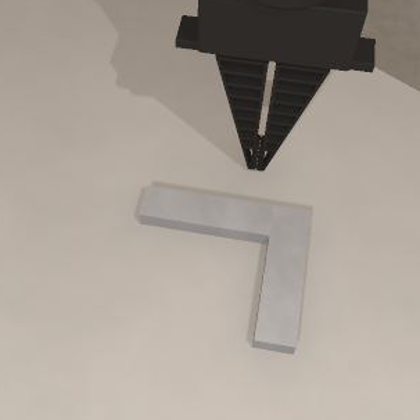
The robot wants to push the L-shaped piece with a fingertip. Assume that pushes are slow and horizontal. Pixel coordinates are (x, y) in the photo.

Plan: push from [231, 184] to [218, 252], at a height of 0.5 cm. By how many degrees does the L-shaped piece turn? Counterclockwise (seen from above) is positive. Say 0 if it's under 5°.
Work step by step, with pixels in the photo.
In the photo, it goes mostly down.
The center of mass is at [246, 246].
The push's line passes left of the center of mass.
Pushing down, left of the center of mass, turns it counterclockwise.
Answer: 18
